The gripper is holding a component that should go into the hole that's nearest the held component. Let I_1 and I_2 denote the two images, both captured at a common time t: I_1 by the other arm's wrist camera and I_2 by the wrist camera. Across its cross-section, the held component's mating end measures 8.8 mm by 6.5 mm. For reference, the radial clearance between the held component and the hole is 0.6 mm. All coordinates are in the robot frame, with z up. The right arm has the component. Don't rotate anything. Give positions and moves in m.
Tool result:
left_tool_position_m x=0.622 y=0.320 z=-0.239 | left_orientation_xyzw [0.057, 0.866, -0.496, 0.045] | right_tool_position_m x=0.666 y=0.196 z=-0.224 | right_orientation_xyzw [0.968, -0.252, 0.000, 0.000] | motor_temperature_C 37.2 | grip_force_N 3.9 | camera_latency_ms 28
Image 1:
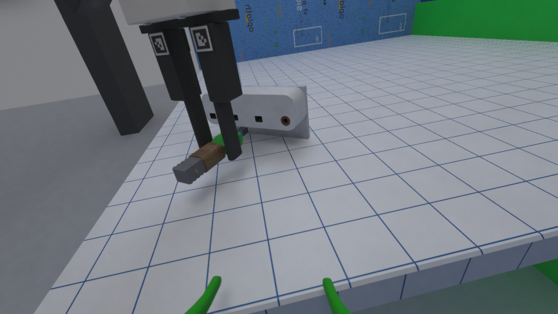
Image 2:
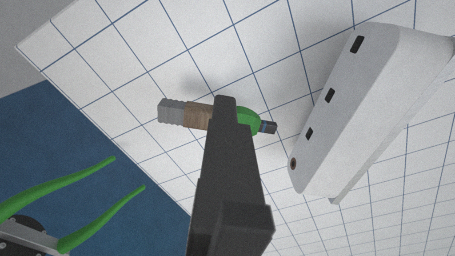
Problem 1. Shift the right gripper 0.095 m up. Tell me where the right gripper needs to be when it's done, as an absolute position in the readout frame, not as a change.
x=0.666 y=0.196 z=-0.129
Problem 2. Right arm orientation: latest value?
[0.968, -0.252, 0.000, 0.000]
